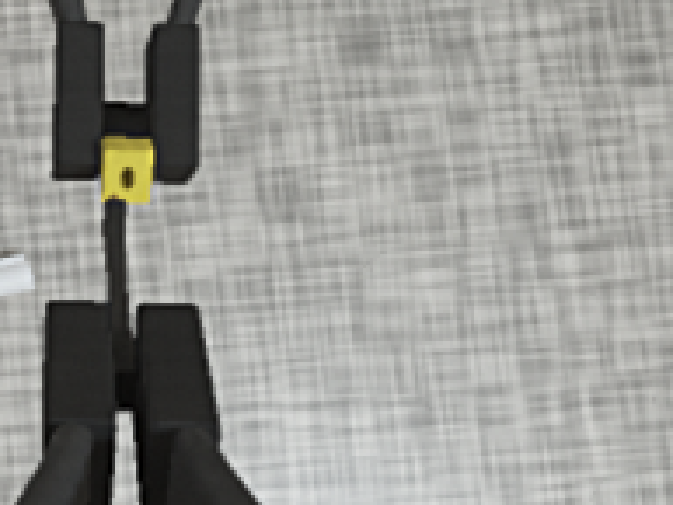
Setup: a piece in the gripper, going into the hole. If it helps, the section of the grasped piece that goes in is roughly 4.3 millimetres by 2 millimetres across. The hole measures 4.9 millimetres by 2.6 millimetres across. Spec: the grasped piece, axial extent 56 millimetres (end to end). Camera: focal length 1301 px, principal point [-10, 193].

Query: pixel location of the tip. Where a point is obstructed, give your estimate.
[113, 203]

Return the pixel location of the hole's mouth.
[127, 178]

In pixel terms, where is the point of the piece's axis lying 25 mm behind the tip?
[116, 277]

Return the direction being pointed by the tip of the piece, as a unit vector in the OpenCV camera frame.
[0.06, -0.50, 0.87]

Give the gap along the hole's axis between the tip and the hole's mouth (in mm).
13

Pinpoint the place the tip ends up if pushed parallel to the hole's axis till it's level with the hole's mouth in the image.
[110, 169]

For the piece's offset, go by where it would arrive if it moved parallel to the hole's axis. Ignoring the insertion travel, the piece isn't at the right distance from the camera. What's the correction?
Move it farther from the camera.

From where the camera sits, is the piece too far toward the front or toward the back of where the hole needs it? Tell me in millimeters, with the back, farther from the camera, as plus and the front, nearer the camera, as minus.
-2 mm

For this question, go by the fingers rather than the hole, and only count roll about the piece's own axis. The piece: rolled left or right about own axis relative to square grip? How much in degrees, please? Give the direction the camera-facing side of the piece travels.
Hard to tell from this view: probably between 31.0 deg left and 12.0 deg right. I'd look again from closer, or from another side.

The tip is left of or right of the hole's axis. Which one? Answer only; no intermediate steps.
left

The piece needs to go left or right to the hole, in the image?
Right

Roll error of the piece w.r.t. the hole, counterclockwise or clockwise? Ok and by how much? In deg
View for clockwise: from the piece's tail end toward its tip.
Can't tell exactly from this view: probably between 34.0 deg clockwise and 8.0 deg counterclockwise. I'd look again from closer, or from another side.

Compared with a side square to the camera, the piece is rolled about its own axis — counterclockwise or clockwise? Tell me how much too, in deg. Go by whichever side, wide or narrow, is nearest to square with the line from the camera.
Hard to tell from this view: somewhere between 30.0 deg clockwise and 12.0 deg counterclockwise. A closer look or another angle would help.
